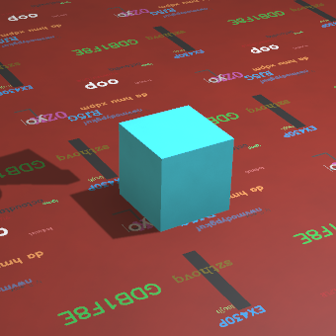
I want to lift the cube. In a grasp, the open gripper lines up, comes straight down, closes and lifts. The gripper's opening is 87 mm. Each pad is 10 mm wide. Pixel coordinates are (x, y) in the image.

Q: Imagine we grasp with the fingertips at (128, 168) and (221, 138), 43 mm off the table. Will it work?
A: Yes
